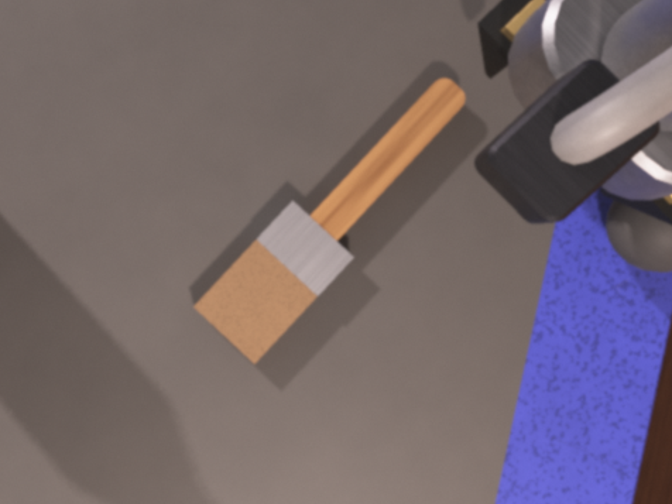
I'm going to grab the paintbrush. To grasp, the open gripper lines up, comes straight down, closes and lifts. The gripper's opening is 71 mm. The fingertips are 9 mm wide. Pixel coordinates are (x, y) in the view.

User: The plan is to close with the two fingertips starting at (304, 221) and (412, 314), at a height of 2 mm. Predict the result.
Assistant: A finger hits the paintbrush on the way in.
